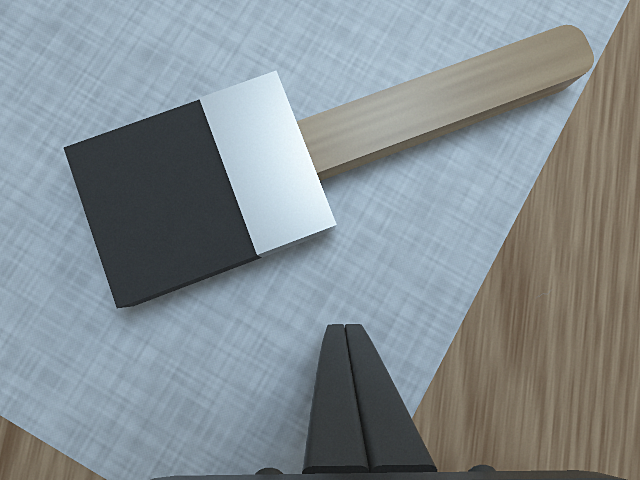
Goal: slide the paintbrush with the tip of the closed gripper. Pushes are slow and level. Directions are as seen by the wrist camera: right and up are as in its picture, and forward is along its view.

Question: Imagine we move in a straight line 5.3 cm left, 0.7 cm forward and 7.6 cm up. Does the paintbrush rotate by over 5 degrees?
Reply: Yes.
